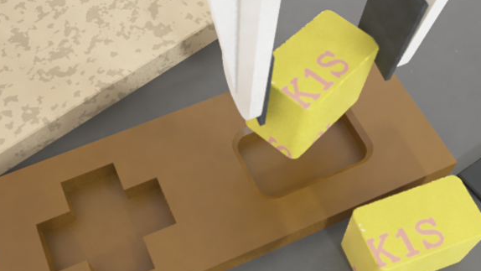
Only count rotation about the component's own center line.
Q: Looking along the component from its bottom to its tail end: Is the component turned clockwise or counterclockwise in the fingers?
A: clockwise
